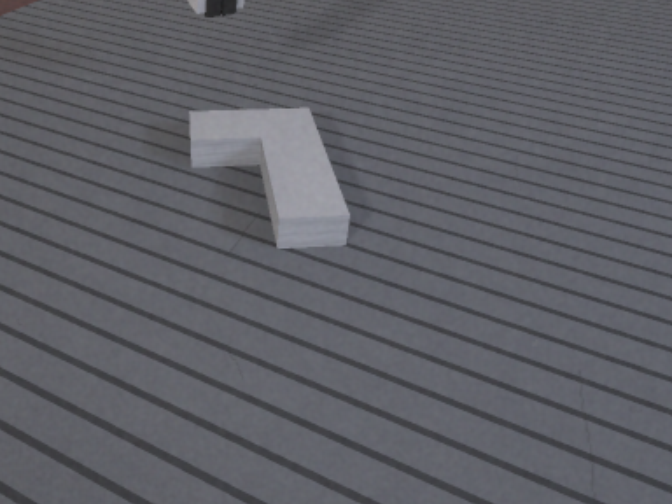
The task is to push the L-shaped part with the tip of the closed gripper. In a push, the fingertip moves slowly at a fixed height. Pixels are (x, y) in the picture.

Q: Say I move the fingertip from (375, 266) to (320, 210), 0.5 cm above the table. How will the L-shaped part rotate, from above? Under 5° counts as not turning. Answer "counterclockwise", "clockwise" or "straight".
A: straight
